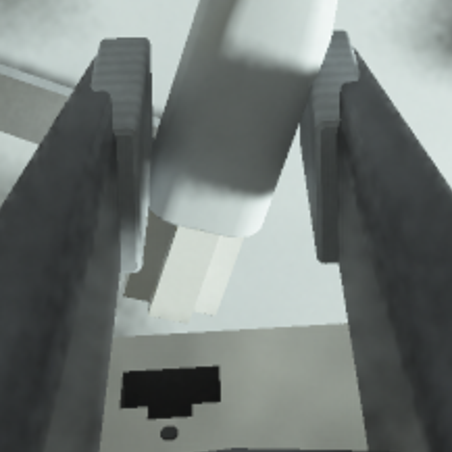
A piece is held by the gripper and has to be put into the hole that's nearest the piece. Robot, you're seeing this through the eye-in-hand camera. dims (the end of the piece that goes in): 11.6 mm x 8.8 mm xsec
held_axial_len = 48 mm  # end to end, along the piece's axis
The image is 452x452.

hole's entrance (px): (170, 386)
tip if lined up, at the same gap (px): (168, 316)
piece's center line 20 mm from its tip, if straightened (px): (165, 136)
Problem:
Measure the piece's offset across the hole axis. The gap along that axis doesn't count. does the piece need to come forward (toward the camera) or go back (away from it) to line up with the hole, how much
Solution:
forward, 6 mm
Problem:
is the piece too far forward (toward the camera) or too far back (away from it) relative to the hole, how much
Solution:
too far back, 6 mm
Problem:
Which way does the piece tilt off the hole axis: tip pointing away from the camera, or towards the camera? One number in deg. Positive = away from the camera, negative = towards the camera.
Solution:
12
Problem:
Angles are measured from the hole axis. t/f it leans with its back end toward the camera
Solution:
true
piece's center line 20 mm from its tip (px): (215, 158)
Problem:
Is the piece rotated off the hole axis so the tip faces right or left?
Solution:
left
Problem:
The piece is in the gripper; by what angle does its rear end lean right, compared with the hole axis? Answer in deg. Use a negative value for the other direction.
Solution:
17
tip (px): (170, 287)
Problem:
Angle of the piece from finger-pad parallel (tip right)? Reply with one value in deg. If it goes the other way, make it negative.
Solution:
-17
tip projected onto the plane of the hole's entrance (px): (172, 356)
